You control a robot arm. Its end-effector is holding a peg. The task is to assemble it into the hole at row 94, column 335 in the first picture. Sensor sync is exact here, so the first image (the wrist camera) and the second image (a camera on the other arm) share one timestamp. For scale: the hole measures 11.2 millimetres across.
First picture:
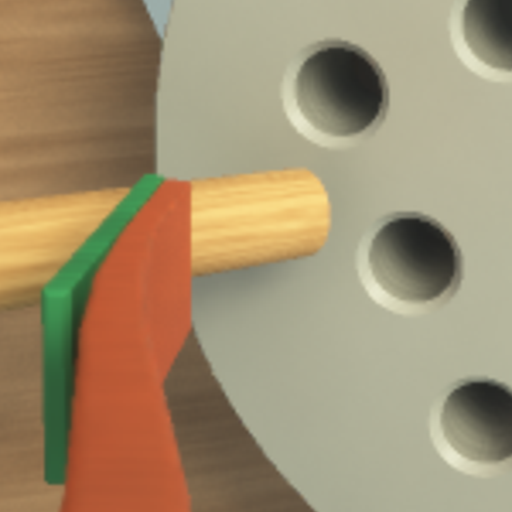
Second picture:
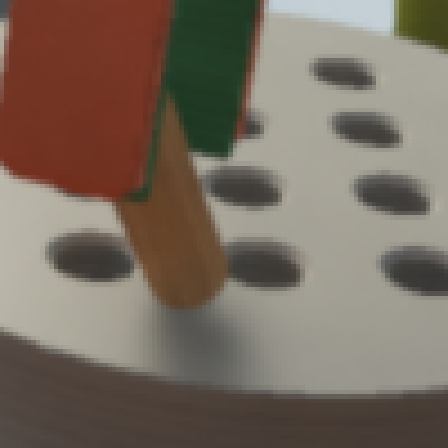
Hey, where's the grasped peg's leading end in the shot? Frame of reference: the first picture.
(301, 212)
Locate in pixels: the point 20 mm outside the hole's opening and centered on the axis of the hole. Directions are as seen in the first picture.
(274, 133)
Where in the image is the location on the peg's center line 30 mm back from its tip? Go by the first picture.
(66, 246)
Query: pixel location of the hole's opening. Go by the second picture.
(95, 256)
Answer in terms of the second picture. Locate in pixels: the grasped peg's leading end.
(188, 272)
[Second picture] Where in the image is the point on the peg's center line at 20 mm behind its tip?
(154, 188)
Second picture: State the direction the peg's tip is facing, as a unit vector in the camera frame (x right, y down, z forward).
[0.23, 0.48, 0.85]
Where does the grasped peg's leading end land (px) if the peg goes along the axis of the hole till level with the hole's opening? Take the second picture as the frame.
(185, 293)
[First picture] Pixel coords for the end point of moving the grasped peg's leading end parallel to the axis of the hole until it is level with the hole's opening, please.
(310, 204)
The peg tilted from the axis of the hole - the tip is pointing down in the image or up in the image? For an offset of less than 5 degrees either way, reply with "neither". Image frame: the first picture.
Down
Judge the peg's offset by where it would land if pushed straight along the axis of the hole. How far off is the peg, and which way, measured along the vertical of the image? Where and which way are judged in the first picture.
14.2 mm toward the bottom
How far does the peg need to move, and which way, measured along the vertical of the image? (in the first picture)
14.2 mm toward the top
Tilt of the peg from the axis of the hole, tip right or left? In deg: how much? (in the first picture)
Right, 33 degrees
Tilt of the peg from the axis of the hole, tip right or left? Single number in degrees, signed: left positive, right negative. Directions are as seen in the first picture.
-33
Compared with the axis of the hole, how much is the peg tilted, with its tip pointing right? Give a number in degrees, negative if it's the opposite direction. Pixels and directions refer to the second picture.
16
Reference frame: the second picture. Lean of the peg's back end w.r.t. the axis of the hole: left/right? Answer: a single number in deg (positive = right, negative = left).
-16
